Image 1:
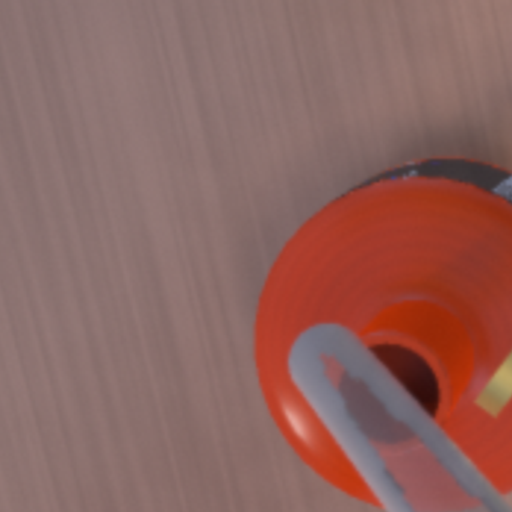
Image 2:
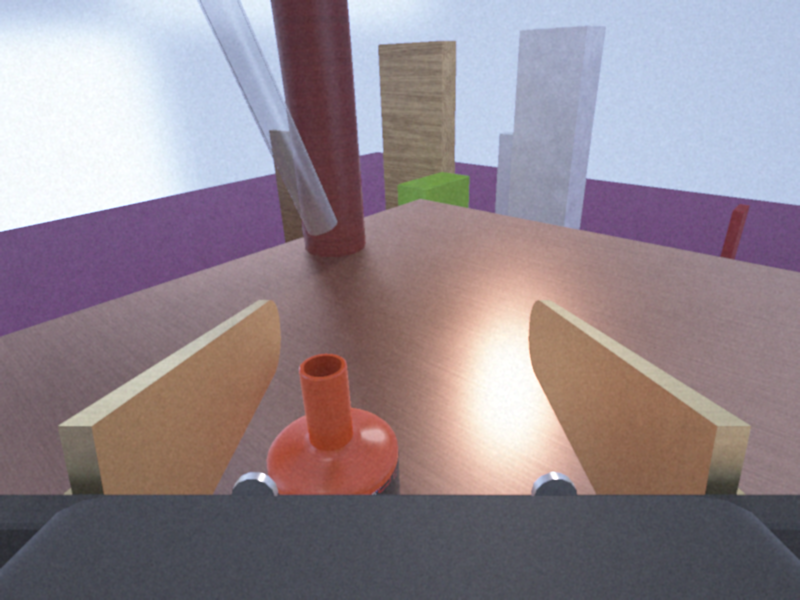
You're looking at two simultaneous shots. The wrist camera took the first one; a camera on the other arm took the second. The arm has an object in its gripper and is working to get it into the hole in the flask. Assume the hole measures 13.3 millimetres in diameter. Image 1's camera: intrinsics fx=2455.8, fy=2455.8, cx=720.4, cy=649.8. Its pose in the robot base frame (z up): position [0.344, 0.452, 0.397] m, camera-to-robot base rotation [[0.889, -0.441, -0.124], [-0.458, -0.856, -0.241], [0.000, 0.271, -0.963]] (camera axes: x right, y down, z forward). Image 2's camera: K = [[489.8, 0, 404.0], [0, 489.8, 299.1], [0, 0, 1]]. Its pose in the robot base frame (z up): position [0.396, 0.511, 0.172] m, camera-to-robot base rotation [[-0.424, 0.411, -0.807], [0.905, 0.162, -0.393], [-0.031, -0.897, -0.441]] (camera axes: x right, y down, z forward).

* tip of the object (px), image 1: x=327, y=362
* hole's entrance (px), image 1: x=388, y=393
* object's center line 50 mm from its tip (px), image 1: x=417, y=472
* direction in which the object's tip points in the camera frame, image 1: [-0.31, -0.31, 0.90]
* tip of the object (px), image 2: x=322, y=227
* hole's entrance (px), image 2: x=322, y=365
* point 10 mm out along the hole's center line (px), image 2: x=319, y=341
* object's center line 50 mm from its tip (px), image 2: x=234, y=34
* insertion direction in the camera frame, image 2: [0.03, 0.90, 0.44]
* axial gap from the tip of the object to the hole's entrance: 0.0530 m
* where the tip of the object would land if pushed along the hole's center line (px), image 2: x=339, y=383
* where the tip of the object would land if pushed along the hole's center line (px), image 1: x=390, y=297
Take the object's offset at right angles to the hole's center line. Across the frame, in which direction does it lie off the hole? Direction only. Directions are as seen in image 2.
right
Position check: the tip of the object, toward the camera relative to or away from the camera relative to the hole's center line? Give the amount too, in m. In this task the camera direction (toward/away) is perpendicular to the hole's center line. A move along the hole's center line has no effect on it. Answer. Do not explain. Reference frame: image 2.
toward, 0.0117 m
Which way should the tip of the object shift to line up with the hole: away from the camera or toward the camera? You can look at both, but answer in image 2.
away
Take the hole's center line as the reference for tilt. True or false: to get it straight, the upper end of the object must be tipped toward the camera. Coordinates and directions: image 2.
False
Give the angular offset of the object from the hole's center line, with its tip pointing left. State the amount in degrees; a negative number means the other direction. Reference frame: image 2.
-17
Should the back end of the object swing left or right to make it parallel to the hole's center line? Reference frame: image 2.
right
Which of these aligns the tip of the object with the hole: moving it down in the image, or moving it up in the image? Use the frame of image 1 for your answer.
down
